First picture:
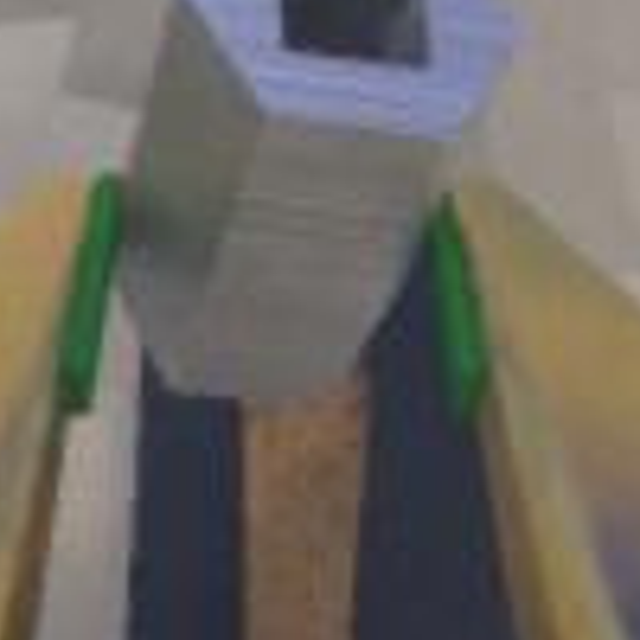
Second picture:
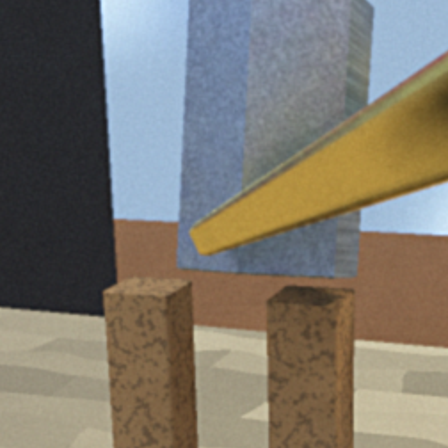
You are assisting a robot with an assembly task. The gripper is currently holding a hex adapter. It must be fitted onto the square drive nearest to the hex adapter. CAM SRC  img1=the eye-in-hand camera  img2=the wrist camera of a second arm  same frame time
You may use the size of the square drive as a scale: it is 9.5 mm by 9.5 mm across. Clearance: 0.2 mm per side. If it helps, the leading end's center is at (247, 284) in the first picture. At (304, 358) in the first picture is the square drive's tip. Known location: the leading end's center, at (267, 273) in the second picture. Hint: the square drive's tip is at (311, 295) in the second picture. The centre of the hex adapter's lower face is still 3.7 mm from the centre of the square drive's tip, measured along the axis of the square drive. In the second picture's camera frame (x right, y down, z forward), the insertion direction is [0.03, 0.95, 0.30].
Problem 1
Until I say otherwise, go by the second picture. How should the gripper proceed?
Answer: Tilt the hex adapter's upper end 4° to the left and 12° toward the viewer, pivoting on its leading end. Shift the hex adapter 5.5 mm to the right and 3.0 mm away from the viewer. Then guide it straight on.
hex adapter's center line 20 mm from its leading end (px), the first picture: (305, 129)
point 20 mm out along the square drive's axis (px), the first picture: (309, 205)
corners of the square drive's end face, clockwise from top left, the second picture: (264, 302), (286, 285), (355, 289), (337, 306)
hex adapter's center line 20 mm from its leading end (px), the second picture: (276, 112)
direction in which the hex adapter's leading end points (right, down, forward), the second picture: [-0.05, 0.99, 0.11]
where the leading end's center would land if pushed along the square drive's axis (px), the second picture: (268, 302)
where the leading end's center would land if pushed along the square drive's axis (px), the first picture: (247, 310)
